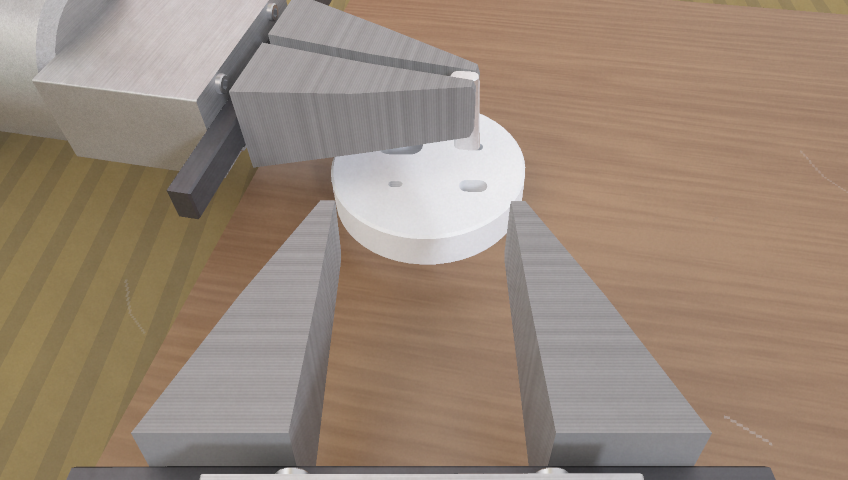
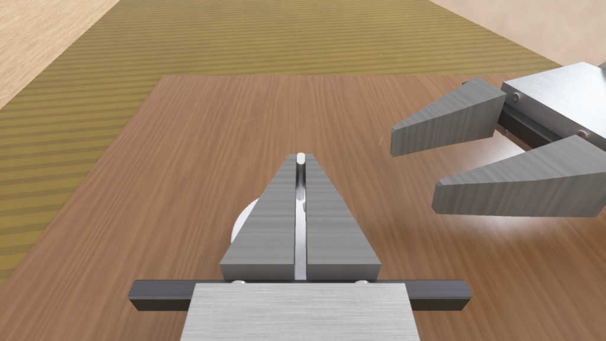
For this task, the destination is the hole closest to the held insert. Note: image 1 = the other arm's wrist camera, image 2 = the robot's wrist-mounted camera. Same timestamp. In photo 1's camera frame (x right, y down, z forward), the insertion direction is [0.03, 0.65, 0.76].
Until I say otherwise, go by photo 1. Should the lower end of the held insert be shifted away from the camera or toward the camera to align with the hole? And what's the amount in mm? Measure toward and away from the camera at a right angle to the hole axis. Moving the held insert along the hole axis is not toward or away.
Toward, 4.2 mm
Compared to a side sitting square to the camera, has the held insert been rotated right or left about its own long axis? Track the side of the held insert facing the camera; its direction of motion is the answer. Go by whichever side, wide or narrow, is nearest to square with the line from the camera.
Left
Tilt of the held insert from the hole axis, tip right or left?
Right
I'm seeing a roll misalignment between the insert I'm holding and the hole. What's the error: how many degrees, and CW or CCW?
9° CW
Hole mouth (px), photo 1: [473, 185]
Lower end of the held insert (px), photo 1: [466, 145]
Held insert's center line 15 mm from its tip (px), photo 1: [465, 103]
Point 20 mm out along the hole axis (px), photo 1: [475, 133]
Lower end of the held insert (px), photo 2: [300, 195]
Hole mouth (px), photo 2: [307, 207]
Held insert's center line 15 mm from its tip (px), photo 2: [300, 172]
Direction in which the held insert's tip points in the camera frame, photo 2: [-0.02, 0.72, 0.69]
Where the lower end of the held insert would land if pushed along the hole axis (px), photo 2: [300, 211]
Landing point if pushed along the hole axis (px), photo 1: [466, 175]
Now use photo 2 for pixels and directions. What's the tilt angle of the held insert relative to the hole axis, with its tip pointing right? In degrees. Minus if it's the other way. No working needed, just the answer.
-1
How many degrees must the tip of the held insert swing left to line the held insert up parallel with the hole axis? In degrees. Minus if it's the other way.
-1
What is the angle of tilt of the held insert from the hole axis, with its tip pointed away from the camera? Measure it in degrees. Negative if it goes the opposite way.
2
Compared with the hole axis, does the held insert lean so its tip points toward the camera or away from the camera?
Away
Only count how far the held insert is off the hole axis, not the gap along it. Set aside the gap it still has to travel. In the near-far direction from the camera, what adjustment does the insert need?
Move it farther from the camera.
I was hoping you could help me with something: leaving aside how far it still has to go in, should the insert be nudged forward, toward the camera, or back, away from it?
back
